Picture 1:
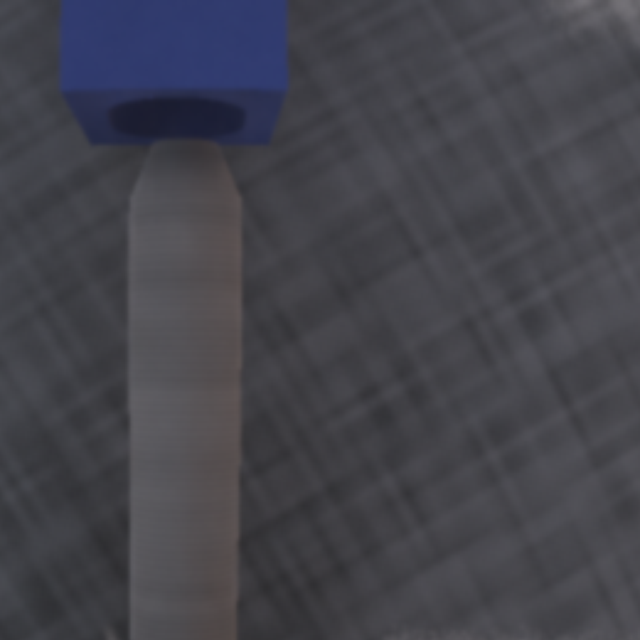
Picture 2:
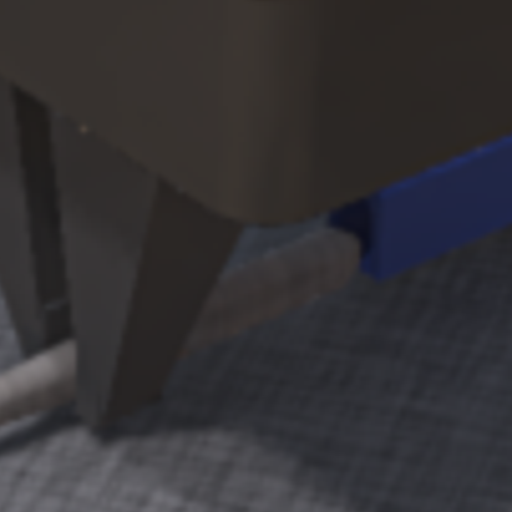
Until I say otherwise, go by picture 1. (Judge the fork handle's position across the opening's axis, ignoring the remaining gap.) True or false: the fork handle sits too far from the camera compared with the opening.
True
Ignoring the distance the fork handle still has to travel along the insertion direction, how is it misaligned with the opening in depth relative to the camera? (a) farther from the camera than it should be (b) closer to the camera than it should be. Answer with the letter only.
a
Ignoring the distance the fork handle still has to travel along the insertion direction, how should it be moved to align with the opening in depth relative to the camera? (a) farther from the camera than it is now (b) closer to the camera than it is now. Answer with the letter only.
b
